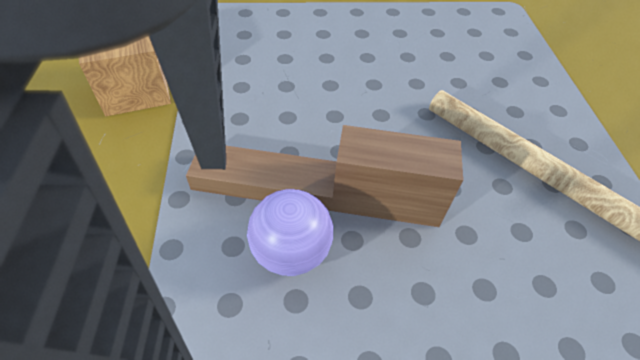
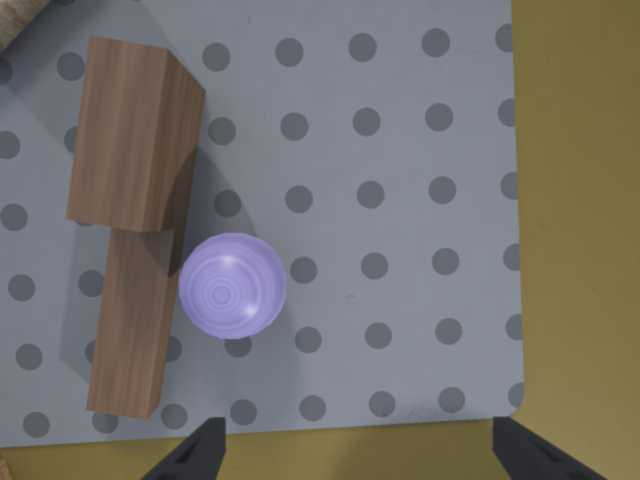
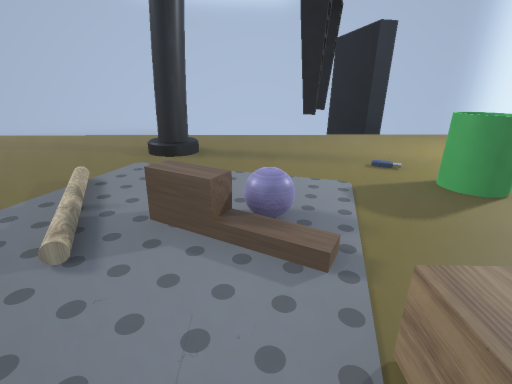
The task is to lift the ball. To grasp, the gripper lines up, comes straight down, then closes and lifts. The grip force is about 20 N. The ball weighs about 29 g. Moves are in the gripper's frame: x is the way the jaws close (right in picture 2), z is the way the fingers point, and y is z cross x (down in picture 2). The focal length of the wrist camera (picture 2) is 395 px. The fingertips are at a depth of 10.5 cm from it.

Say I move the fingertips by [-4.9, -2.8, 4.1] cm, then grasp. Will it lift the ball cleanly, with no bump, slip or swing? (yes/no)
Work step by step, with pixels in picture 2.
Open fingertips: [117, 297] and [311, 297]
Their height above the table: 5.0 cm
Way in: clear.
Between the pads: nothing. They close 0.4 cm short of it.
Answer: no

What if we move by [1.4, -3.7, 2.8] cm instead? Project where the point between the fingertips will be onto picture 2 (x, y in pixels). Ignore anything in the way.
[393, 279]

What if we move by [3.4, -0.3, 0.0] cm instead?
[486, 422]

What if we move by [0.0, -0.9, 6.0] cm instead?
[345, 333]

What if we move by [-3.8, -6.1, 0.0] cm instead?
[213, 205]

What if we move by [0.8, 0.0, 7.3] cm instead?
[362, 344]

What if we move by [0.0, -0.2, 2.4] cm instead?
[352, 388]

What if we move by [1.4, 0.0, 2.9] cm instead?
[391, 386]

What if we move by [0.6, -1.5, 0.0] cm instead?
[381, 377]
